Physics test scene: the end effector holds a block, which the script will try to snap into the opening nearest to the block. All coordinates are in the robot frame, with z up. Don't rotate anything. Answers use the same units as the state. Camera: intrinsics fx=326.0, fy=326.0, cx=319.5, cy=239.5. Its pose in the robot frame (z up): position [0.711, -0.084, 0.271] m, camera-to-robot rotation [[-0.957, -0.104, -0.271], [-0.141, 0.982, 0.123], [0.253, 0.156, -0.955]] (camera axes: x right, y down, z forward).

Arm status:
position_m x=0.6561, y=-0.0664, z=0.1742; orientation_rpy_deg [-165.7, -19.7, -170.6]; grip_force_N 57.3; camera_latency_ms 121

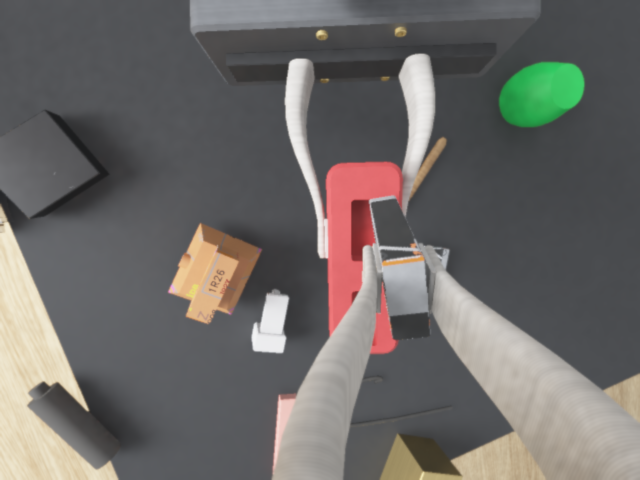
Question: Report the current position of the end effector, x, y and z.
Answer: x=0.6561, y=-0.0664, z=0.1742
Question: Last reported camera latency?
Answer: 121 ms
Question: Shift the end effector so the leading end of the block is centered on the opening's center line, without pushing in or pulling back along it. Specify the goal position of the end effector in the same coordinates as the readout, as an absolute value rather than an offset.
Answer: x=0.6638, y=-0.0626, z=0.1717
